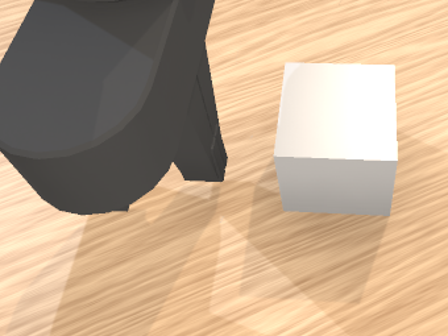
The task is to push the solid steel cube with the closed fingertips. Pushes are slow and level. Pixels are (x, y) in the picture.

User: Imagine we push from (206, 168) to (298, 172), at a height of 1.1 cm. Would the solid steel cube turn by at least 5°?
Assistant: Yes.
